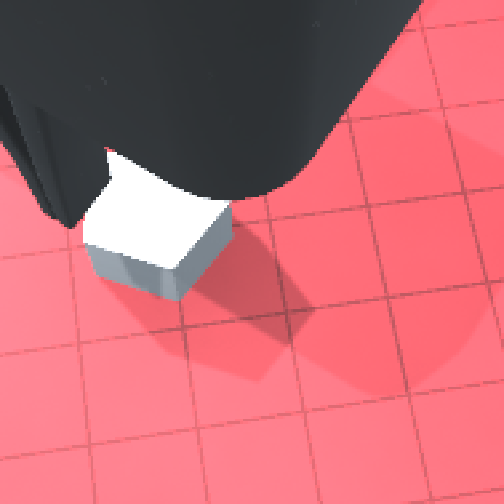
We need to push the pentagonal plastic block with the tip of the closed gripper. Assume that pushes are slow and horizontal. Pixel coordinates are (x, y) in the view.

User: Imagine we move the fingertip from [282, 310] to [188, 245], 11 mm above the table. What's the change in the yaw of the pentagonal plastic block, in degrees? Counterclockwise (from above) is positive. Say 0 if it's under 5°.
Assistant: 0

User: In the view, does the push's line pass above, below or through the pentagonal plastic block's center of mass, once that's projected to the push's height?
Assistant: Through it

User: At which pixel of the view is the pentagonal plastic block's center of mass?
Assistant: [155, 218]

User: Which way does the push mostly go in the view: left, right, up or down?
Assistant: left
